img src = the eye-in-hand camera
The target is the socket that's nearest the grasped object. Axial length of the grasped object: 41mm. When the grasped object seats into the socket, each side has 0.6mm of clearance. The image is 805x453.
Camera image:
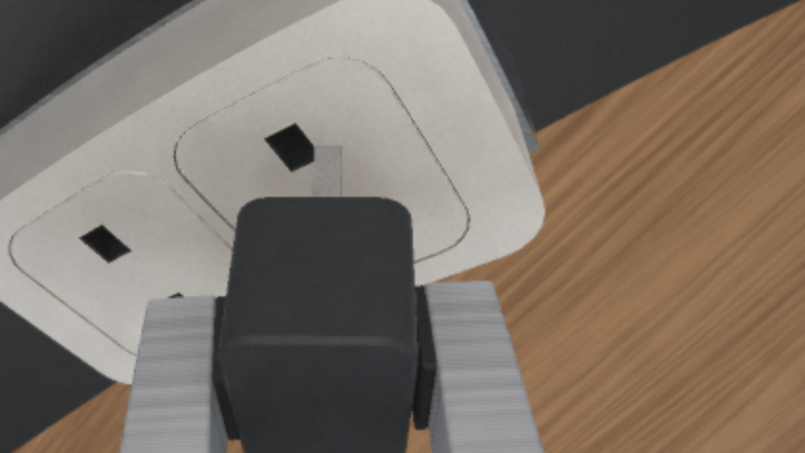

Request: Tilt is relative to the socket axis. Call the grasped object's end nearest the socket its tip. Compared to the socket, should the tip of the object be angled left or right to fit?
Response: Left.

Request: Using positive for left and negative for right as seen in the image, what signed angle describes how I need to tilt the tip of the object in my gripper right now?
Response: 3°

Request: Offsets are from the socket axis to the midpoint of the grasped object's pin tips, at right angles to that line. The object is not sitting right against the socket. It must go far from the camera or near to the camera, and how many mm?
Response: Near to the camera, by 1.1 mm.

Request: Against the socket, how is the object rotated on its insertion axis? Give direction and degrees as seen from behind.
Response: Clockwise 28°

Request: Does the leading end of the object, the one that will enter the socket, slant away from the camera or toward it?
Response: toward

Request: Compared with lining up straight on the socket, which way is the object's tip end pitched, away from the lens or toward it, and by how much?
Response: Toward the lens, 2°

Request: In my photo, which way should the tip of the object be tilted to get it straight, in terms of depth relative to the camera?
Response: Away from the camera
